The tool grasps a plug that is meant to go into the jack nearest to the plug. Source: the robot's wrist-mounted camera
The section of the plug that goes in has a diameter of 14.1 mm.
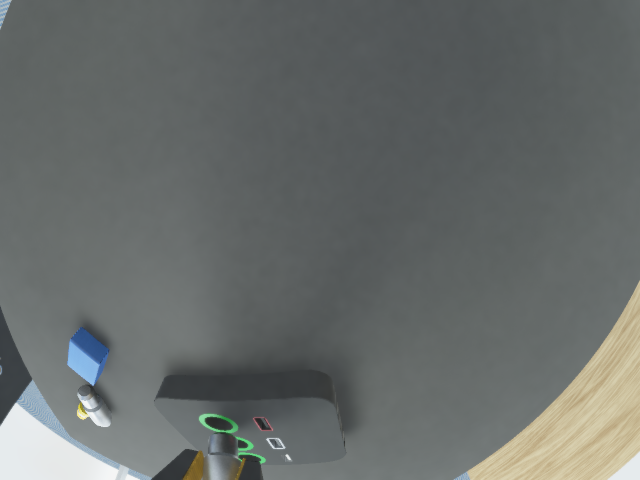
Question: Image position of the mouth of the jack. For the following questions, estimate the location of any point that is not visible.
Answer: (218, 423)

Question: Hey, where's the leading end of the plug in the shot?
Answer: (223, 435)

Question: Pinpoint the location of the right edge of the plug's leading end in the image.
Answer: (233, 437)

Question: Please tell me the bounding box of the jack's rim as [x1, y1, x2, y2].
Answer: [204, 416, 232, 430]

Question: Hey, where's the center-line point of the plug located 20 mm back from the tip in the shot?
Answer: (222, 472)

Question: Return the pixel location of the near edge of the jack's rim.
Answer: (219, 417)

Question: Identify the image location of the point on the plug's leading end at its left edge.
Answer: (213, 434)

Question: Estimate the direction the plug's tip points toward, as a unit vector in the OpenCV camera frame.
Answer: [-0.18, -0.40, 0.90]

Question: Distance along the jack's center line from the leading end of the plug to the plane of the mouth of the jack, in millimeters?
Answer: 5.4 mm

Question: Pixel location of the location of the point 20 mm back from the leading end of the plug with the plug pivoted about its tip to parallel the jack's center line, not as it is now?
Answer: (217, 471)

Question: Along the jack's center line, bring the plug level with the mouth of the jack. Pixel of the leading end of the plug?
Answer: (225, 426)

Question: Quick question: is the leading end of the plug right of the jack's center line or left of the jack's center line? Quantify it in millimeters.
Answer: right, 3.6 mm

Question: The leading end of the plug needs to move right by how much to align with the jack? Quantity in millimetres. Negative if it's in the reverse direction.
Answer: -3.6
